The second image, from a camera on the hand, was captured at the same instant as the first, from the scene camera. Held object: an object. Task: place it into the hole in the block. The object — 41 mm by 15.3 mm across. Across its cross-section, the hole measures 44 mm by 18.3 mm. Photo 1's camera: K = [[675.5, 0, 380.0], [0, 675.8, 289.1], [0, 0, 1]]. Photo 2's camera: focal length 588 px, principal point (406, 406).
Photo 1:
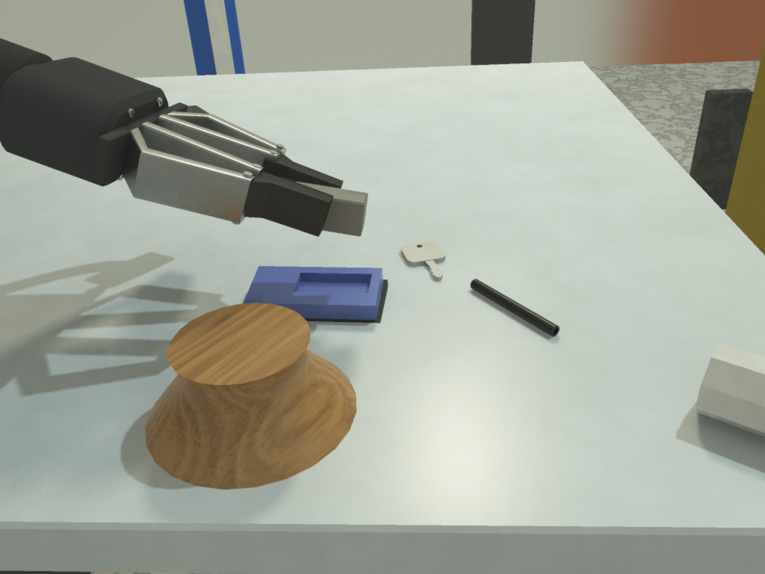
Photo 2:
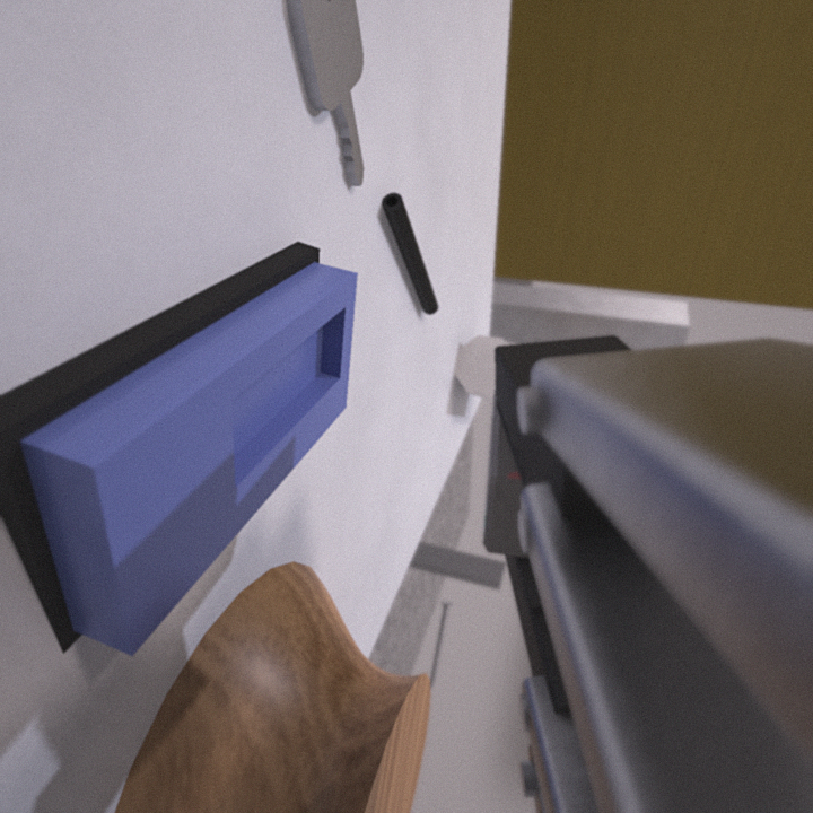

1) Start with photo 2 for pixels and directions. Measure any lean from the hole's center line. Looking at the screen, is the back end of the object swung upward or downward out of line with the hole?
upward
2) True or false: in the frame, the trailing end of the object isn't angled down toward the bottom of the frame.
True
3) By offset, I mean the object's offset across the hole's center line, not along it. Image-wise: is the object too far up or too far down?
Too far up
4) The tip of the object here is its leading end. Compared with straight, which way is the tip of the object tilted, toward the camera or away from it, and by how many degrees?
Toward the camera, 5°
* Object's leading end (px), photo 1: (326, 225)
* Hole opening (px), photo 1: (333, 282)
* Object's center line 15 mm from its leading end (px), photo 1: (328, 201)
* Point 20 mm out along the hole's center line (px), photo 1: (329, 255)
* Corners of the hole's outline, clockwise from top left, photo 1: (300, 272), (372, 273), (368, 292), (293, 291)
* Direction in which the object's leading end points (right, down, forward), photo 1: [-0.12, 0.84, 0.54]
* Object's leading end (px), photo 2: (490, 440)
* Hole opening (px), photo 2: (296, 387)
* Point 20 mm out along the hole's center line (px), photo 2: (390, 415)
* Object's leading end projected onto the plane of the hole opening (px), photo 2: (296, 382)
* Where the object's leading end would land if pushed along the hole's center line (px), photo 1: (333, 281)
